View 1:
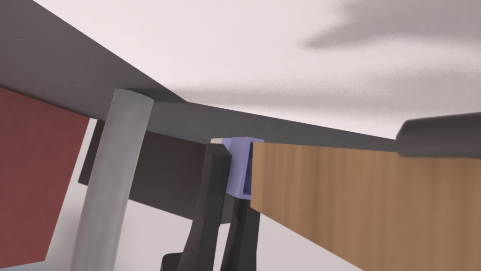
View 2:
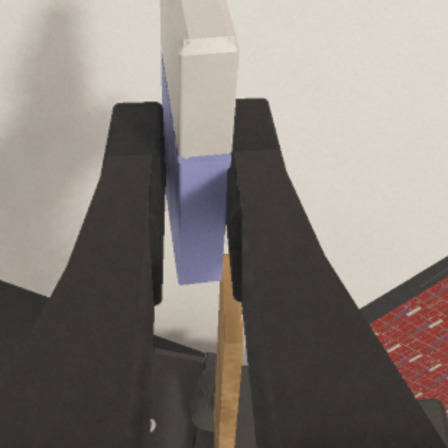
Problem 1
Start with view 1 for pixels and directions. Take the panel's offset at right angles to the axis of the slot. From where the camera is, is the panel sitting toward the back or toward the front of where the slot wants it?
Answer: front
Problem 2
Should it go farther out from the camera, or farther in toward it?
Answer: Farther out from the camera, 9.4 mm.
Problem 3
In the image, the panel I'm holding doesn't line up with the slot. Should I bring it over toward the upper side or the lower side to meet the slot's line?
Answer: upper
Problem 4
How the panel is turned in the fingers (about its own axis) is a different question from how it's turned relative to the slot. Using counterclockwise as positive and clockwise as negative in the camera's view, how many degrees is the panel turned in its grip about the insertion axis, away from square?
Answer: -9°
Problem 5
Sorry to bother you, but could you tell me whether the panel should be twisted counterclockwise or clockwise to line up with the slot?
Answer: Clockwise
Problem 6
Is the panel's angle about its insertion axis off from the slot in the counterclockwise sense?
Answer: Yes.
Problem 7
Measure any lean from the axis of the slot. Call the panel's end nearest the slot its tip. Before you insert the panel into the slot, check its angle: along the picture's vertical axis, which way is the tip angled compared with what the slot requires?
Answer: Up
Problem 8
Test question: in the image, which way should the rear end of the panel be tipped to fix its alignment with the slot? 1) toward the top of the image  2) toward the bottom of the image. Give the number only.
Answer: 1
